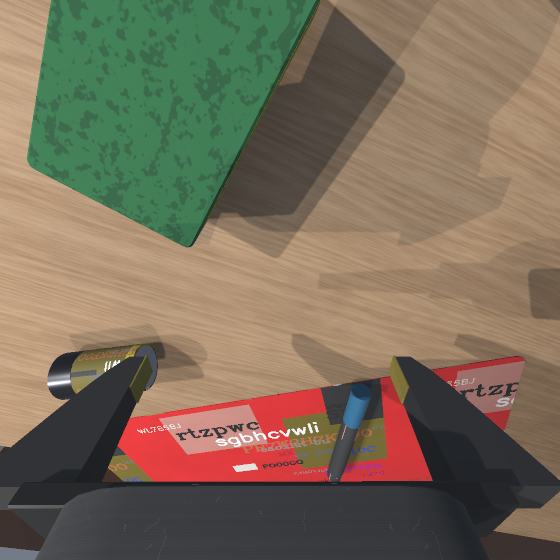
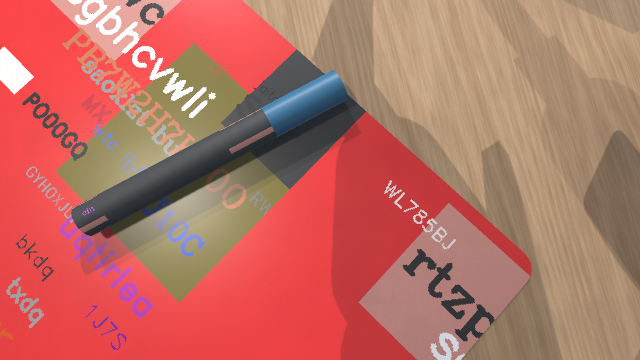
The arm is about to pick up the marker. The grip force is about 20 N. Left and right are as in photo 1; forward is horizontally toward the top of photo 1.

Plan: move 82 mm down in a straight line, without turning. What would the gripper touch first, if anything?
The table
